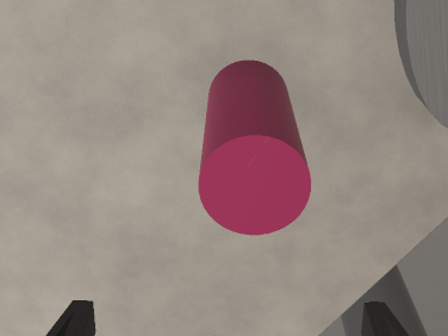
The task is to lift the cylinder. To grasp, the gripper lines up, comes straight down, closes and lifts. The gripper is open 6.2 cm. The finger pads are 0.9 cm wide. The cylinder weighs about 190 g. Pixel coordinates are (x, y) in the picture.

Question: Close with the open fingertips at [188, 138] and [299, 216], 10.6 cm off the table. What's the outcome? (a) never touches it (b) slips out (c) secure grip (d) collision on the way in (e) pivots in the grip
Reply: c
